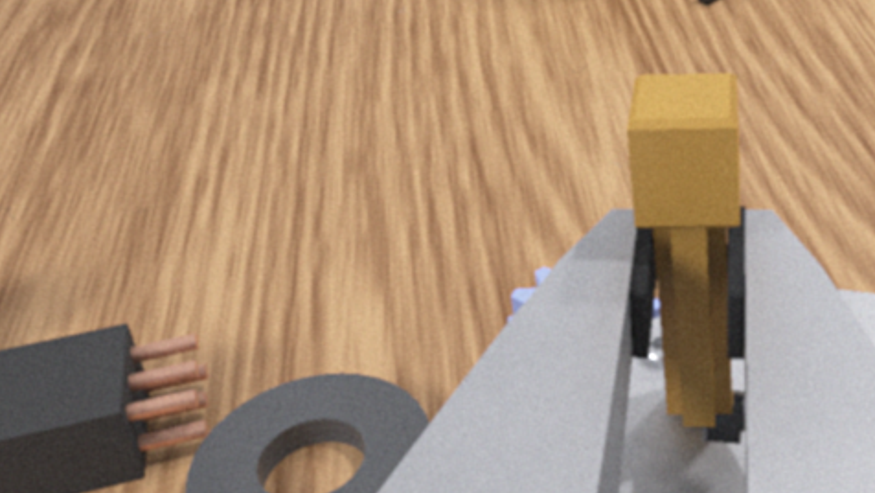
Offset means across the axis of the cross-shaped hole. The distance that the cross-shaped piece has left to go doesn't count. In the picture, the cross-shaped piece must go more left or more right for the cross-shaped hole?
More right
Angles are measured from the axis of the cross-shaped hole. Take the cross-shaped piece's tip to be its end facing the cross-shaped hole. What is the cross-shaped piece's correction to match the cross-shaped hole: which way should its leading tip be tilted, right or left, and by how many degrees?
Left, 2 degrees
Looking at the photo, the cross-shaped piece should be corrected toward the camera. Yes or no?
Yes
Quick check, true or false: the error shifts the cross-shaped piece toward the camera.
False
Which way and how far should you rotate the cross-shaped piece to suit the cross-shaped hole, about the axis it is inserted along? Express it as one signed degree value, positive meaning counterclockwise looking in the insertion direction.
-5°
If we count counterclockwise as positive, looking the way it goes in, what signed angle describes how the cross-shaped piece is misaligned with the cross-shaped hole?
5°
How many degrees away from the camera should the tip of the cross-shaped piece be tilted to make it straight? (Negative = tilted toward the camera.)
2°
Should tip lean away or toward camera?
away
